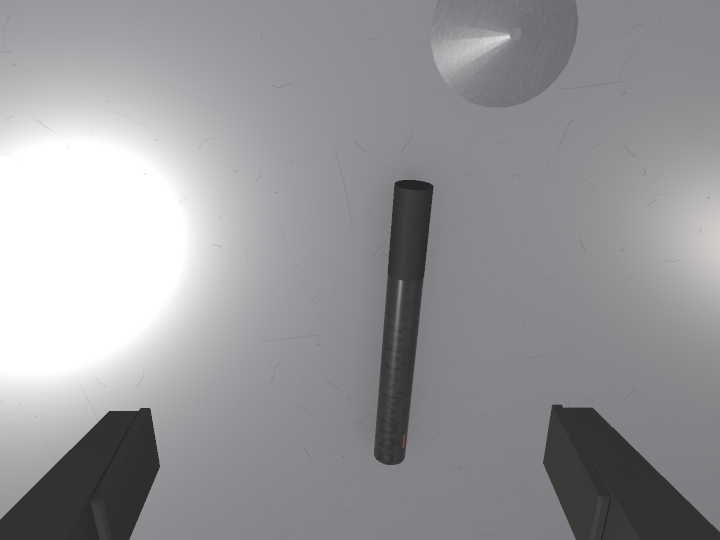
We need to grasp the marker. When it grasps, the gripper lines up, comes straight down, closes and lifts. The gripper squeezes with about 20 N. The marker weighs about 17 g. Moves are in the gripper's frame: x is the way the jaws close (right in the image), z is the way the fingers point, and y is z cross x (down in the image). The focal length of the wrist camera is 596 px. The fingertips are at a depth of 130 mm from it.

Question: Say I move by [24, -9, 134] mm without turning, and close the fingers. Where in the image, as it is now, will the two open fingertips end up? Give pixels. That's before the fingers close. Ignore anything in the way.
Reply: [306, 209] and [508, 208]

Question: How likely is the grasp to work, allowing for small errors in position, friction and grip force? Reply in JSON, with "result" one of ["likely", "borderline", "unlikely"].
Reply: {"result": "borderline"}

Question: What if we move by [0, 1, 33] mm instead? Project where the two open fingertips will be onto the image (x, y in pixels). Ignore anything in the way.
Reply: [193, 360] and [508, 358]

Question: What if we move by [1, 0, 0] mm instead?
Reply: [162, 436] and [553, 433]
